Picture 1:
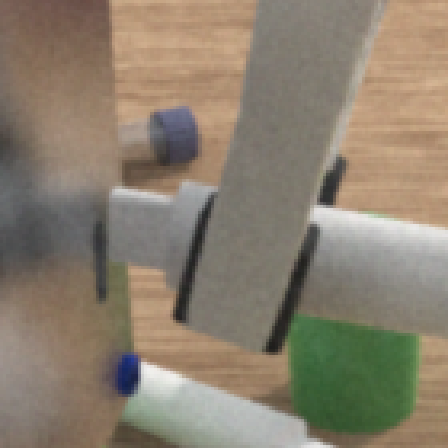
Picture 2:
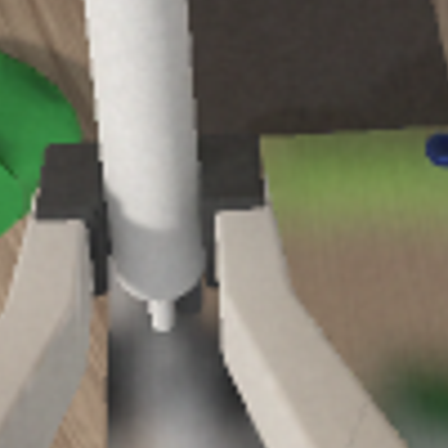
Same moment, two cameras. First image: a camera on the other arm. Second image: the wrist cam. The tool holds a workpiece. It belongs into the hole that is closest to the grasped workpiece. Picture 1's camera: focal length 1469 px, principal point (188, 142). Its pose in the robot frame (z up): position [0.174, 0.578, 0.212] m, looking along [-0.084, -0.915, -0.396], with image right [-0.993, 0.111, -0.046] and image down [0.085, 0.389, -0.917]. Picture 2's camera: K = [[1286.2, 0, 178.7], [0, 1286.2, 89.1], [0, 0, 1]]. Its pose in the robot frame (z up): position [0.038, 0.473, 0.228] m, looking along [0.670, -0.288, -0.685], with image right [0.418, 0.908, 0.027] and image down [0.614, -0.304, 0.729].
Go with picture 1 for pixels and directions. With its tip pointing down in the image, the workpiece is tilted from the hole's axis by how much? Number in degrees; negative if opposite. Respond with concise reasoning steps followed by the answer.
Tip at (111, 223)
30 mm back along its center line: (349, 267)
If it were straight, that would be at (351, 242)
The difference has a component of 24.7 px down in the image
At about 8.4 px/mm, that's 24.7 / 8.4 = 2.9 mm
Its tail end leans asin(2.9 / 30) = 6° that way, so its tip points up in the image
Final answer: -6

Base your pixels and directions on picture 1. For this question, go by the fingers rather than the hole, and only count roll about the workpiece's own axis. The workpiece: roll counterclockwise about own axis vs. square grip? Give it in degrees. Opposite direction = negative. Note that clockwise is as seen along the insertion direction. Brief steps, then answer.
Across its tip, its midline runs from (109, 256) to (112, 190)
Square in the fingers, that would run from (109, 256) to (112, 190)
So it's rolled about 0°
Final answer: 0

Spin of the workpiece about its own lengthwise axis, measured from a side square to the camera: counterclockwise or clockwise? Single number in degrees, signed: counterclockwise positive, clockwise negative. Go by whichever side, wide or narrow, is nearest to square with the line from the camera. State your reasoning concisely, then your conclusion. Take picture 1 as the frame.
Across its tip, its midline runs from (109, 256) to (112, 190)
Square to the camera, that would run from (104, 261) to (118, 186)
So it's rolled about 29° counterclockwise
Final answer: 29

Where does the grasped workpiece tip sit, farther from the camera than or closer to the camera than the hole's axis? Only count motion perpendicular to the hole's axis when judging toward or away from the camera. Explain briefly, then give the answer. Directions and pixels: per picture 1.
Picture 1: tip at (111, 223), hole at (100, 262)
Picture 2: tip at (163, 302), hole at (186, 280)
Let g be the gap along the axis, d the offset away from picture 1's camera, and s the offset downward in picture 1
s ≈ -4.9 mm
In picture 1 it looks 0.9 mm out along the axis: 0.95 g + 0.3 d = 0.9
In picture 2 it looks -3.4 mm across the axis (right is positive): -0.85 d + 0.52 s = -3.4
Solving: g = 0.6 mm, d = 1.0 mm
Final answer: Farther

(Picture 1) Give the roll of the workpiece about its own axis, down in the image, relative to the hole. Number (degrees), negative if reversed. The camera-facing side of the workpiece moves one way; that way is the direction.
0
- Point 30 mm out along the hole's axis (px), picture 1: (341, 283)
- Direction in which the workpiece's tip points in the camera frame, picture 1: [-0.96, -0.16, 0.22]
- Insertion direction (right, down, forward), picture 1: [-0.97, -0.06, 0.25]
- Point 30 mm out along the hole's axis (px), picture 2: (171, 134)
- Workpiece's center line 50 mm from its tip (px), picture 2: (135, 1)
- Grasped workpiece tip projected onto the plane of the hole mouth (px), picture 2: (163, 305)
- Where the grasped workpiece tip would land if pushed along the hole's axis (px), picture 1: (106, 223)
